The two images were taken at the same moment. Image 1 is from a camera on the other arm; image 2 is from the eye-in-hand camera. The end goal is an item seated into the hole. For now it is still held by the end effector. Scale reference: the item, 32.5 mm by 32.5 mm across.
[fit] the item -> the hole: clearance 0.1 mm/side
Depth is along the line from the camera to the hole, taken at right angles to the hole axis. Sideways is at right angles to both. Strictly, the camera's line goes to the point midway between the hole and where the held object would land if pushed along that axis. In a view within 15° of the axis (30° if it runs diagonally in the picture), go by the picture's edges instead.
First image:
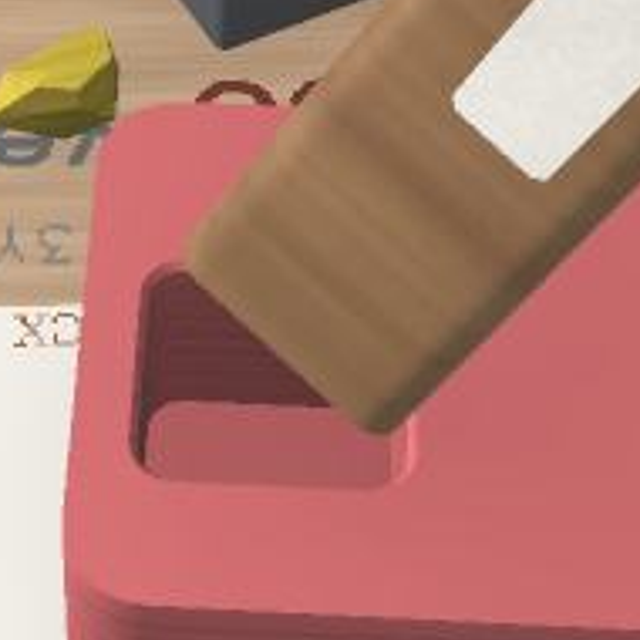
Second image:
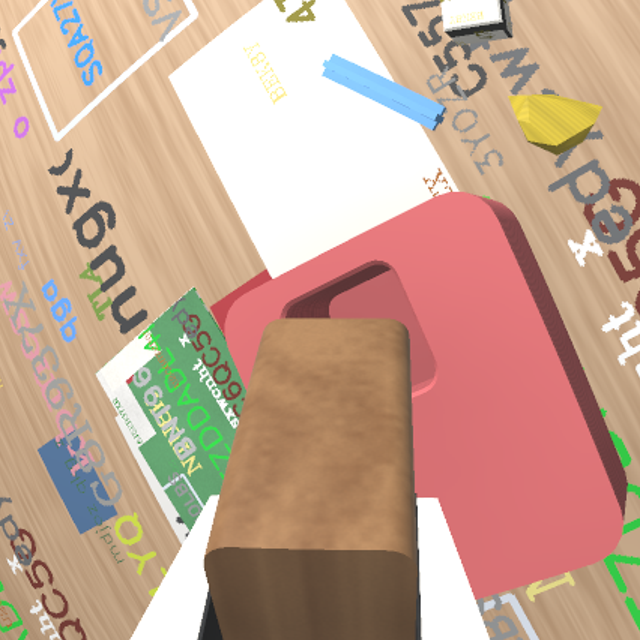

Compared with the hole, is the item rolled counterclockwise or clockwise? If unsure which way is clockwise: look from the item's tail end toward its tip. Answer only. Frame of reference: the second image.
clockwise
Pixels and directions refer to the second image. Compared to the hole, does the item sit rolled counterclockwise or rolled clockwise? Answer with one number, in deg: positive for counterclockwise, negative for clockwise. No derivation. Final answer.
-29.2
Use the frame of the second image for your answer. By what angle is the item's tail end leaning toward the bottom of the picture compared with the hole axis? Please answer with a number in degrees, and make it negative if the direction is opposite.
29.6
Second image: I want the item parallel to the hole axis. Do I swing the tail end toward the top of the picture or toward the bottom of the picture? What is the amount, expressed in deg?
up, 29.6 deg
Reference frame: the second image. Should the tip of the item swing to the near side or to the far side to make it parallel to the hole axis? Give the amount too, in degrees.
near side, 7.3 deg
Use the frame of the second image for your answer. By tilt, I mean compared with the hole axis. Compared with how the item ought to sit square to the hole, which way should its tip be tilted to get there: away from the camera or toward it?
Toward it
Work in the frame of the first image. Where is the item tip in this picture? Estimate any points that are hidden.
(331, 289)
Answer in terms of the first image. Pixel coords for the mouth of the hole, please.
(275, 371)
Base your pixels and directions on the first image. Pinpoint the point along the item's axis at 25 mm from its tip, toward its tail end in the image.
(452, 156)
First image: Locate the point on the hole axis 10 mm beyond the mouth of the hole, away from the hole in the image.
(278, 320)
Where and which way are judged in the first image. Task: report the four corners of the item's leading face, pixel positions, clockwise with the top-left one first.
(168, 255), (285, 144), (481, 321), (381, 449)
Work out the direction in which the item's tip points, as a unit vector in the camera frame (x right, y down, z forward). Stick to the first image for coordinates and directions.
[-0.51, 0.61, 0.61]
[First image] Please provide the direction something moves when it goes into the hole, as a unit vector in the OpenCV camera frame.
[-0.01, 0.65, 0.76]
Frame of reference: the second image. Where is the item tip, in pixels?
(337, 380)
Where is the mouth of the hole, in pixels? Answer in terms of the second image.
(356, 345)
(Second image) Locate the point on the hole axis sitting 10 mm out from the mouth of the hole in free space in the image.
(340, 350)
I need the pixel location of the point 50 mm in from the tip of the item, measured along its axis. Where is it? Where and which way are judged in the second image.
(321, 541)
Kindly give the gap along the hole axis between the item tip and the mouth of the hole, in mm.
16.8 mm
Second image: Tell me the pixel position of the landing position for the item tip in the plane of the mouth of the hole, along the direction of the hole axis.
(364, 368)
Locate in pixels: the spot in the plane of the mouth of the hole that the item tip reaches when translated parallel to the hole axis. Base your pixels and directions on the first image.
(323, 376)
